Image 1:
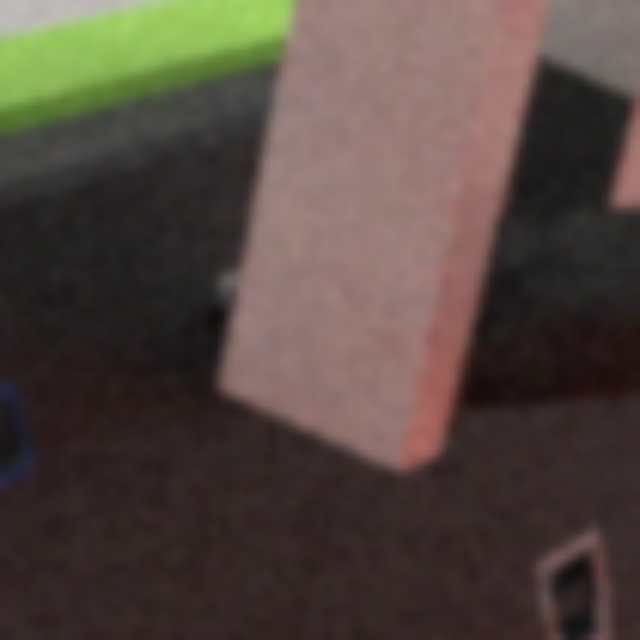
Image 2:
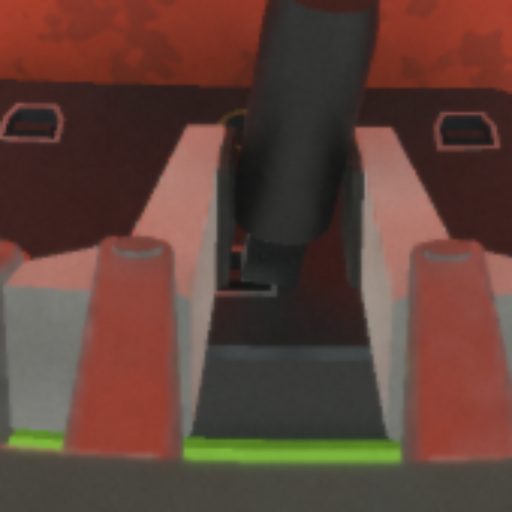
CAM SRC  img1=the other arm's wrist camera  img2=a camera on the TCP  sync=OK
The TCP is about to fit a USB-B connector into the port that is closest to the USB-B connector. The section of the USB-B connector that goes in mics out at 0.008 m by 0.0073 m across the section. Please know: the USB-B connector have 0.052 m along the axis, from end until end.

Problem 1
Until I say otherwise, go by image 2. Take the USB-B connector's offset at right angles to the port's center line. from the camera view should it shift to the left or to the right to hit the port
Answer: to the left
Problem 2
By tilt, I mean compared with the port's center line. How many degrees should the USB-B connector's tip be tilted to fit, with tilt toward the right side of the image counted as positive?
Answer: 7°
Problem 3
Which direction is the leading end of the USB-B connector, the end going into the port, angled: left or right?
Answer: left
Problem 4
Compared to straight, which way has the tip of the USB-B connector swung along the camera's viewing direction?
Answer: Away from the camera
